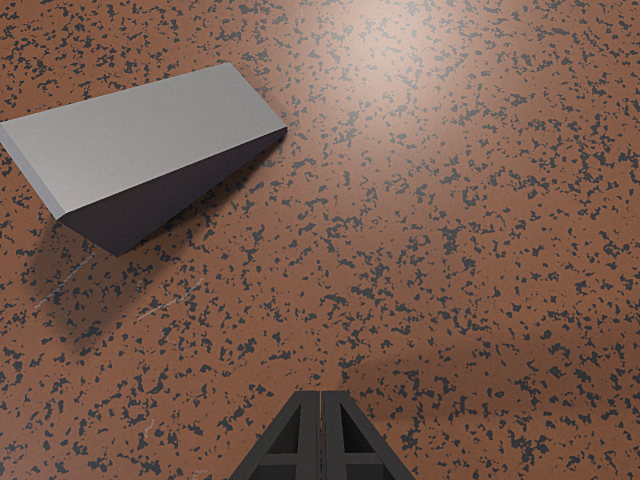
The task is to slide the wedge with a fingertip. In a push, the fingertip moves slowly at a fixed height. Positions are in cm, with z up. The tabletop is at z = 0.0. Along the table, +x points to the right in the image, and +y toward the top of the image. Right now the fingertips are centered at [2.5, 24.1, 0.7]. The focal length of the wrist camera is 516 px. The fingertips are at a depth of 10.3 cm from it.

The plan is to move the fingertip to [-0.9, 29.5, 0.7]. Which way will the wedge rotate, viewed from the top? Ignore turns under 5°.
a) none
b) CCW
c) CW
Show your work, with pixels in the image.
The push goes from [320, 415] to [169, 164].
In the image, it goes mostly up.
The center of mass is at [140, 157]. Projected to the push's height, it's at [144, 162].
The push's line passes right of the center of mass.
Pushing up, right of the center of mass, turns it counterclockwise.
Answer: b

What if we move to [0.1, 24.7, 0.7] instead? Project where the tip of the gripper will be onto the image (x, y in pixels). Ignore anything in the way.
[203, 380]
